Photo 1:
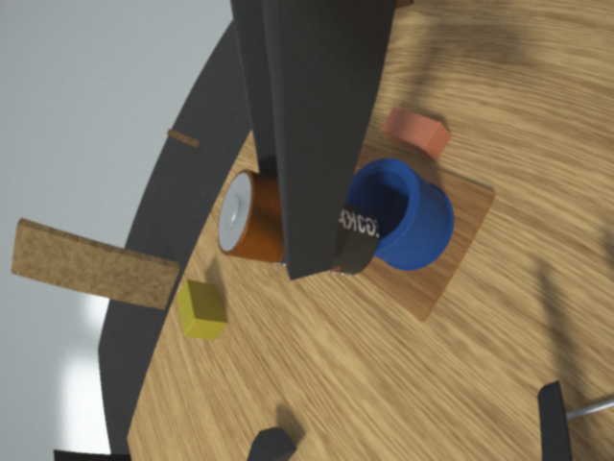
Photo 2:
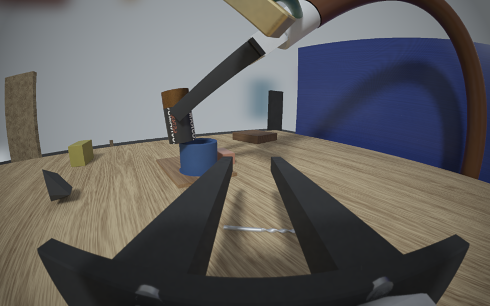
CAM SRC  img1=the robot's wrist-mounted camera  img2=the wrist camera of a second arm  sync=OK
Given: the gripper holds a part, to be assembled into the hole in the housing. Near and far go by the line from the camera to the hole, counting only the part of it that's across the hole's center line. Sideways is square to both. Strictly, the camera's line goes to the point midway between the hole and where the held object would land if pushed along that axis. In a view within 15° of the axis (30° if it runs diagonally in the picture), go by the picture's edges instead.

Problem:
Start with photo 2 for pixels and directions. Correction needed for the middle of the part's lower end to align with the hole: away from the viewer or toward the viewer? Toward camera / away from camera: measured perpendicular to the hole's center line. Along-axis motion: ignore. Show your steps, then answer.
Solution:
Photo 2: leading end at (182, 141), hole at (198, 141)
Photo 1: leading end at (353, 241), hole at (374, 202)
Let g be the gap along the axis, d the offset away from photo 2's camera, and s the offset to the right in photo 2
s ≈ -18.9 mm
In photo 2 it looks 0.5 mm out along the axis: 0.98 g + 0.18 d + 0.01 s = 0.5
In photo 1 it looks -0.2 mm out along the axis: 0.66 g + 0.71 d - 0.24 s = -0.2
Solving: g = 2.3 mm, d = -8.8 mm
=> away

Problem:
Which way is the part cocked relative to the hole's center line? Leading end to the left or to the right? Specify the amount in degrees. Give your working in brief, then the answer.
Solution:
Leading end at (182, 141)
50 mm back along its center line: (175, 99)
If it were straight, that would be at (181, 98)
The difference has a component of 5.9 px to the left
At about 0.85 px/mm, that's 5.9 / 0.85 = 6.9 mm
Its rear end leans asin(6.9 / 50) = 8° that way, so its leading end points to the right
=> right, 8°

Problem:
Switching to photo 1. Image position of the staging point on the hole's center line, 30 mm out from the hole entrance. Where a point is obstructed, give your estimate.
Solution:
(333, 179)

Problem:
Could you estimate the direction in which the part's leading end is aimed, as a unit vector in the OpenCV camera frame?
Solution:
[0.81, 0.19, 0.56]

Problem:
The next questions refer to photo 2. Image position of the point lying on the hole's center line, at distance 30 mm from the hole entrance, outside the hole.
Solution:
(197, 116)

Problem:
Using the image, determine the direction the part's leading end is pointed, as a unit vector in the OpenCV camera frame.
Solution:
[0.12, 0.96, 0.26]

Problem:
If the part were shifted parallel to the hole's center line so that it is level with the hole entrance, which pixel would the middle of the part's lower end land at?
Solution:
(182, 143)

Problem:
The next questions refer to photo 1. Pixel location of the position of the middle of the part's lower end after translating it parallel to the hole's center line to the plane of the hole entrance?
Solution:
(356, 242)
